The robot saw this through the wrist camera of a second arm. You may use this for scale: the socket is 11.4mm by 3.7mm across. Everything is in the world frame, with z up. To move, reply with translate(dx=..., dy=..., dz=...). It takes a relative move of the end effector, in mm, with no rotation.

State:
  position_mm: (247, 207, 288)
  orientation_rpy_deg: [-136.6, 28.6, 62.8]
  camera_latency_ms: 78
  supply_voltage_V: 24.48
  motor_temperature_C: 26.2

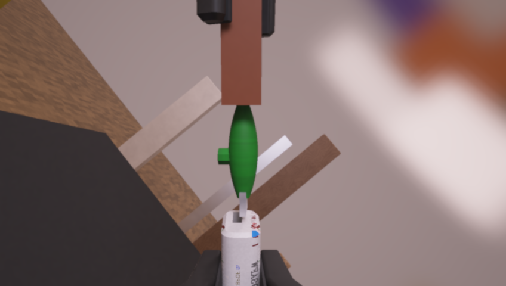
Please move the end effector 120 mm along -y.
translate(dx=0, dy=-120, dz=0)
